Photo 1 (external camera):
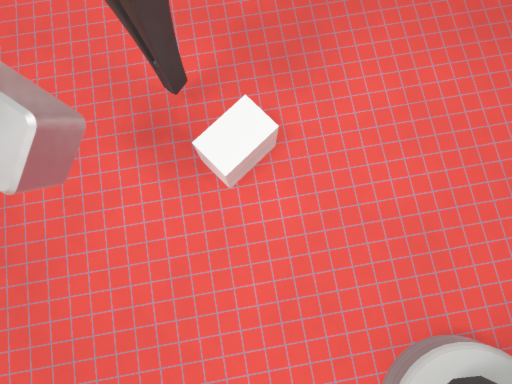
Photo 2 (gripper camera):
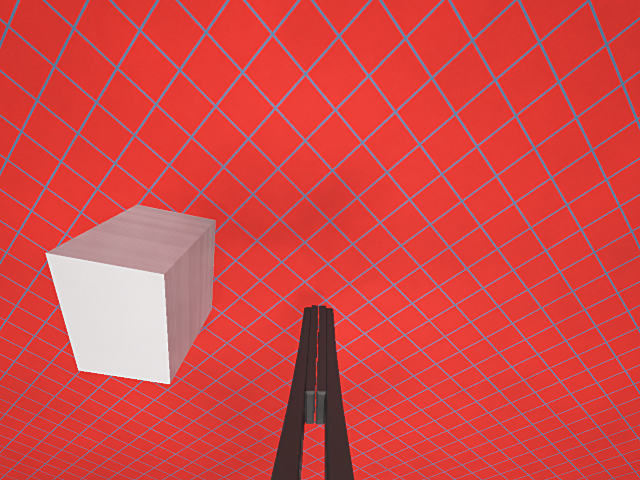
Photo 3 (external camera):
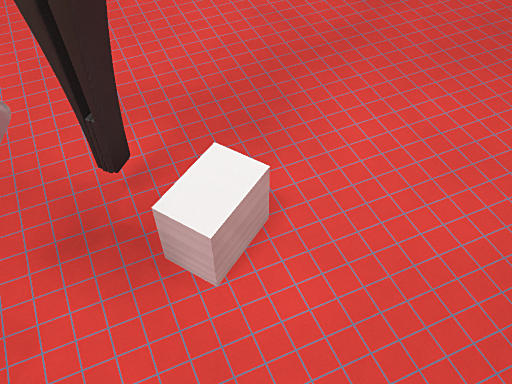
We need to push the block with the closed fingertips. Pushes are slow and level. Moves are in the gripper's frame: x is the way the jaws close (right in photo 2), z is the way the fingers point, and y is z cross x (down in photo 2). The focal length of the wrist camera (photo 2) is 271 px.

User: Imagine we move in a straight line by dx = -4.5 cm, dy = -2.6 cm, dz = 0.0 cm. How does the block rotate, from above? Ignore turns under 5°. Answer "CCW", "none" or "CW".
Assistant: CCW

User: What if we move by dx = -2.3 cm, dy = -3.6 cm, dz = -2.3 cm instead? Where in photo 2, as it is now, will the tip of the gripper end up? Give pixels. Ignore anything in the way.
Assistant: (212, 261)

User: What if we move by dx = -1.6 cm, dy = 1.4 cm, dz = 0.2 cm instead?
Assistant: (274, 342)
